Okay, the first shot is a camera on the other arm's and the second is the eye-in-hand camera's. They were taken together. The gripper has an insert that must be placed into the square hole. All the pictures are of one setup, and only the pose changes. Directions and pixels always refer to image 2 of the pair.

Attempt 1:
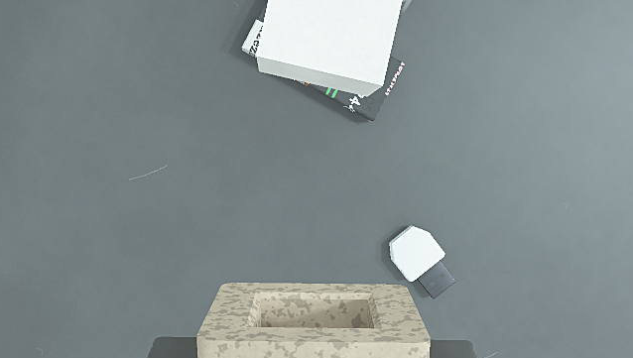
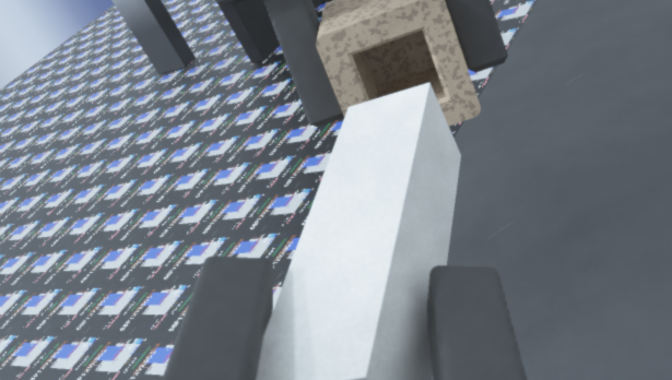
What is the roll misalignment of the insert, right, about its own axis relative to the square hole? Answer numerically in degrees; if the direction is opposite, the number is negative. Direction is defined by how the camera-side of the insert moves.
-3

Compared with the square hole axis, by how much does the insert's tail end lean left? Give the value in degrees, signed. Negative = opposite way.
10

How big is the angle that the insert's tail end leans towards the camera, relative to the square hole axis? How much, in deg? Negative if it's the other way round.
-9

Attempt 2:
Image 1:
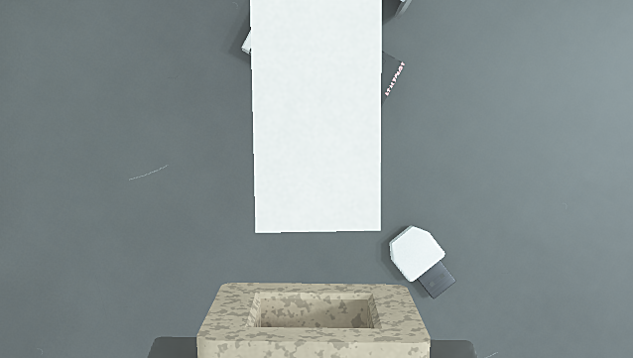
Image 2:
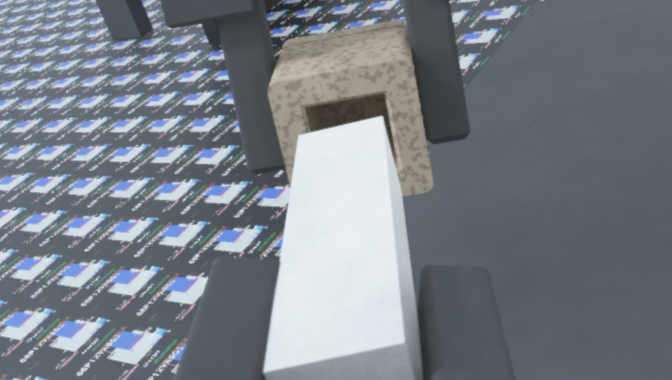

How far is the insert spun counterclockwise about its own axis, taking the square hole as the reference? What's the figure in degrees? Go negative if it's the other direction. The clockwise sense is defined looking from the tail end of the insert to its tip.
3

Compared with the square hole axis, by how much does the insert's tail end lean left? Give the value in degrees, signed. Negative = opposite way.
-1

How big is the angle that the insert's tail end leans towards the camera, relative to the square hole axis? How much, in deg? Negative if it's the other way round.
0
